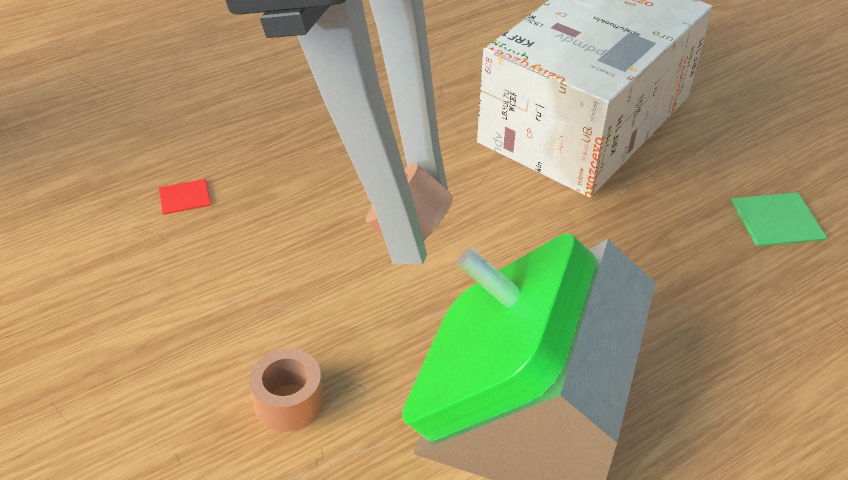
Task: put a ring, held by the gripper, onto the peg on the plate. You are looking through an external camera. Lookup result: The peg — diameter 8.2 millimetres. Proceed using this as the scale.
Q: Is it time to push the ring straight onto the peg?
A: Yes. It's lined up and straight, so slide it straight on.
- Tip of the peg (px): (464, 256)
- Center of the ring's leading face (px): (427, 223)
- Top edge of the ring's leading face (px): (452, 194)
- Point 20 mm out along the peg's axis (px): (423, 220)
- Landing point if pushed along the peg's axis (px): (464, 256)
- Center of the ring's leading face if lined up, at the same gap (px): (427, 223)
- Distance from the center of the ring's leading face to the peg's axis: 0.0 mm
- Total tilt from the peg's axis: 0 degrees
